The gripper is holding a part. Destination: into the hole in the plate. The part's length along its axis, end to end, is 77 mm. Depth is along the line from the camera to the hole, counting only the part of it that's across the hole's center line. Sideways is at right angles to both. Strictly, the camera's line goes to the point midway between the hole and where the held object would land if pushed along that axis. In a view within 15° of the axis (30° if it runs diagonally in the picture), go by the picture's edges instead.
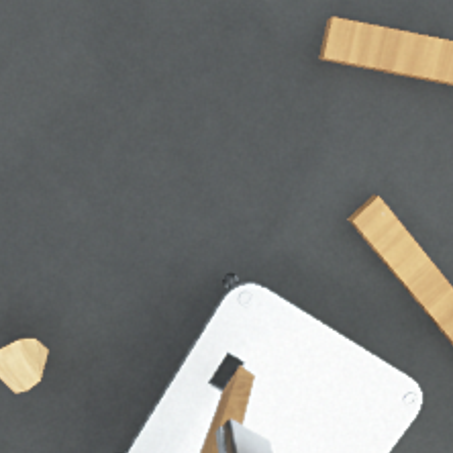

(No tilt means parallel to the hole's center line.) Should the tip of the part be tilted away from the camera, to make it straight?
No

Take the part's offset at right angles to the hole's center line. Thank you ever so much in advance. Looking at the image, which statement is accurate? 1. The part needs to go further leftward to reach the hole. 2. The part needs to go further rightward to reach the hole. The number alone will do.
1

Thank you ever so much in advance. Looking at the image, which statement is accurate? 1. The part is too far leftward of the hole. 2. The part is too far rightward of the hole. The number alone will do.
2

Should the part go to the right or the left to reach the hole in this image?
The left

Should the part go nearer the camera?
Yes

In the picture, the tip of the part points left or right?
right
